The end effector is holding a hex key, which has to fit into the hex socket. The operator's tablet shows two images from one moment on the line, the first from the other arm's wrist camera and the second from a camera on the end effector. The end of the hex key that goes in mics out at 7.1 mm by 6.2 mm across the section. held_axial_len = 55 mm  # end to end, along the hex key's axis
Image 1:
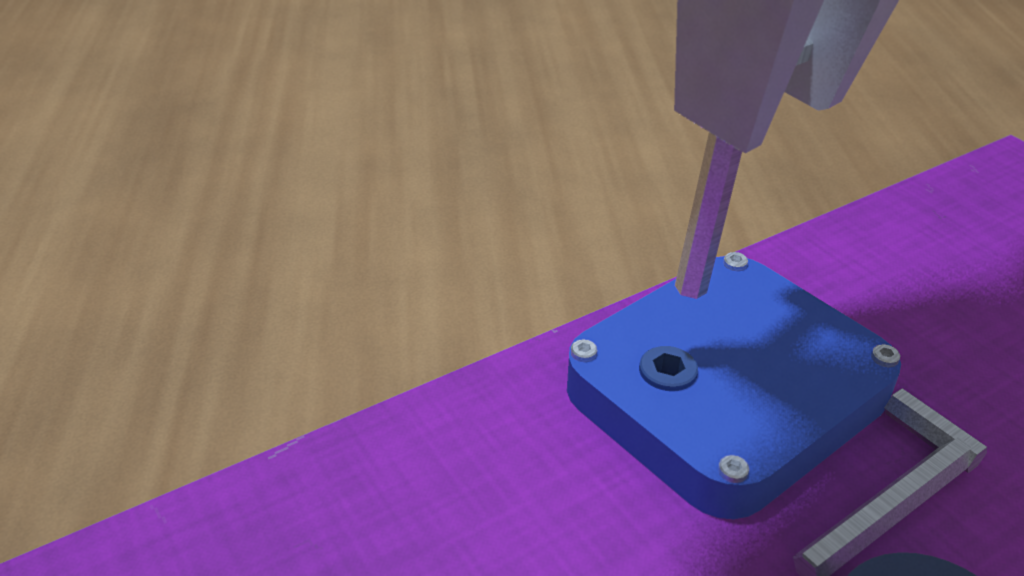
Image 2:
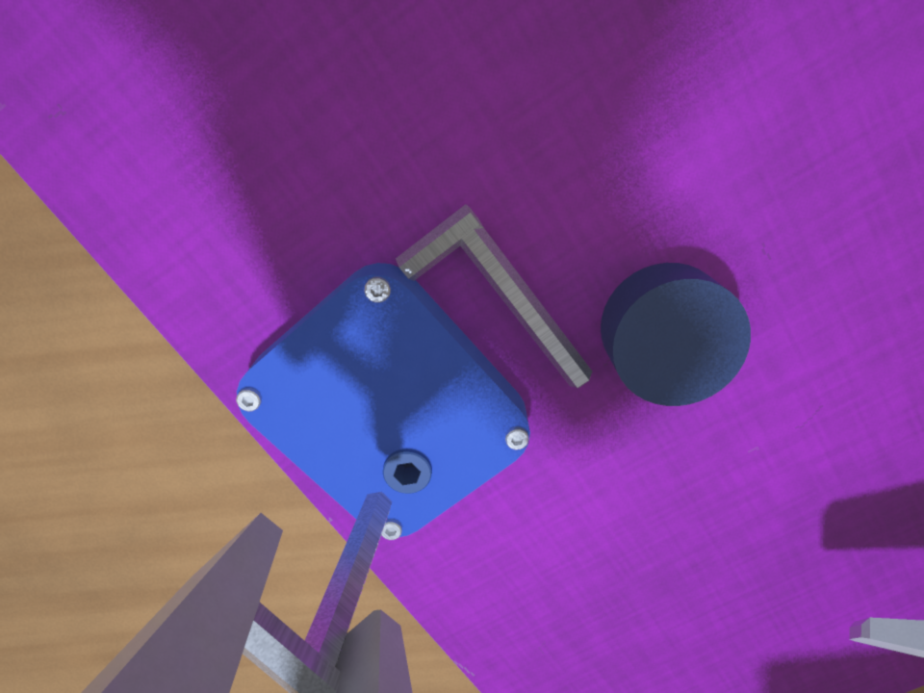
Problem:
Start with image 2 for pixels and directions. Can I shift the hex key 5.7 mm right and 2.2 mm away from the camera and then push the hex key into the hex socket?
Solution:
No. Tilt the hex key's tail end 5.1° right and 3.4° away from the camera, pivoting on its tip. Roll it 3.1° clockwise, as seen from its tail end. Then make that move, and push it straight in.
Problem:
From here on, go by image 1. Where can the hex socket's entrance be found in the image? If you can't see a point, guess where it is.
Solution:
(669, 364)
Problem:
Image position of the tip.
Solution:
(690, 290)
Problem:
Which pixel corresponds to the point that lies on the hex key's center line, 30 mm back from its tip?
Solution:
(719, 169)
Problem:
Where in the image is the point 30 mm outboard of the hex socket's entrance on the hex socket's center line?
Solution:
(685, 259)
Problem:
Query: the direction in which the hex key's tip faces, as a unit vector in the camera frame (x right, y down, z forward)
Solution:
[-0.08, 0.81, 0.58]
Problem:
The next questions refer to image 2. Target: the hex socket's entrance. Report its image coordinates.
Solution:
(407, 473)
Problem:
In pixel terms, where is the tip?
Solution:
(378, 503)
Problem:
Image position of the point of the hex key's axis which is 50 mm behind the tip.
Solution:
(314, 669)
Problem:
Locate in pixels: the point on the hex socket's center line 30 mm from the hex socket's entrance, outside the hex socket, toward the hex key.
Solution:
(395, 550)
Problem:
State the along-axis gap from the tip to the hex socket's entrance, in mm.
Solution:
17.3 mm
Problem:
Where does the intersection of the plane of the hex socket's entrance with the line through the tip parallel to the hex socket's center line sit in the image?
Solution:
(386, 463)
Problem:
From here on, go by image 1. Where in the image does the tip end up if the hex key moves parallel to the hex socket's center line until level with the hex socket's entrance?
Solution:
(680, 348)
